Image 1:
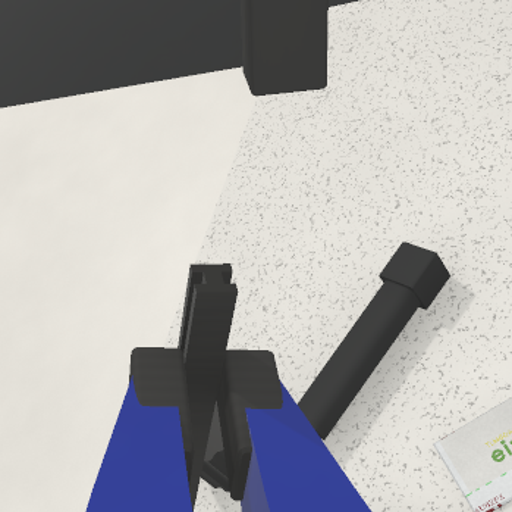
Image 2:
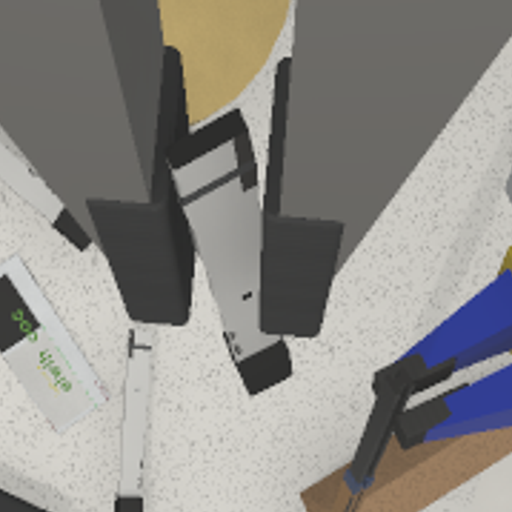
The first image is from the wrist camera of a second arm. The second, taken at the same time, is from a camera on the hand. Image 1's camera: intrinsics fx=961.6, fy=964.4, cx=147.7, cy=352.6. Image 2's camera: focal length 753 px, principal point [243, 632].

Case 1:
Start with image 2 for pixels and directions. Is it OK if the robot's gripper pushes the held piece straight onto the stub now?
No. Swing the held piece's back end 3 degrees to the right and 14 degrees away from the viewer, pivoting on its leading end. Turn it 4 degrees anticlockwise, as seen from its back end. Move the held piece 32.4 mm to the right and 10.5 mm away from the viewer. Then push it straight on.
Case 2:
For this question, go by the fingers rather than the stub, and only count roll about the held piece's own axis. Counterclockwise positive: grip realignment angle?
-31°
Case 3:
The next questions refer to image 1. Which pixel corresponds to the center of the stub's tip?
[213, 277]
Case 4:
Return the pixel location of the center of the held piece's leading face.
[283, 80]
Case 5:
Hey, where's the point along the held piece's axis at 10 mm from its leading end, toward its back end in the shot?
[283, 12]
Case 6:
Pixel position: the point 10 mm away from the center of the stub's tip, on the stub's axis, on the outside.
[224, 218]
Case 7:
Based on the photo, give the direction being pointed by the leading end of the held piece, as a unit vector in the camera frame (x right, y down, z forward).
[0.09, 0.81, 0.58]
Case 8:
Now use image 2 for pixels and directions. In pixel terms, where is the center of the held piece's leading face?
[261, 365]
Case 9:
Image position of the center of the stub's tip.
[399, 380]
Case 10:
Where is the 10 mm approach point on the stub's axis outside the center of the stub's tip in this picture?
[409, 359]
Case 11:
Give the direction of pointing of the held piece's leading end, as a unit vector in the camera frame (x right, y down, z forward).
[0.10, -0.05, 0.99]
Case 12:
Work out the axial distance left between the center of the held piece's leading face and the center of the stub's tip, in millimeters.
11.4 mm
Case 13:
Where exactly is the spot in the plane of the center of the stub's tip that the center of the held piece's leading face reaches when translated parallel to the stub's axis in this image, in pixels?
[260, 389]
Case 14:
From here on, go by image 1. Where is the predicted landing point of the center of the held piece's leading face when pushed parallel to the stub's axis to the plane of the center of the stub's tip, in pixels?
[270, 144]
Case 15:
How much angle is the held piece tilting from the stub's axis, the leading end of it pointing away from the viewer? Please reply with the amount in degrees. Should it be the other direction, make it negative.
-9
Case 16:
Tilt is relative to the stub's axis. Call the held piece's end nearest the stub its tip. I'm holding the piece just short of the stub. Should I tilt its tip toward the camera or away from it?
Away from the camera.
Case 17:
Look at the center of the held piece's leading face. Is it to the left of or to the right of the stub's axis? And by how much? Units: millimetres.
Right, 4.4 mm
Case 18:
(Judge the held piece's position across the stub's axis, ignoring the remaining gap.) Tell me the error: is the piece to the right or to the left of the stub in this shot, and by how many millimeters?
To the right, 4.4 millimeters
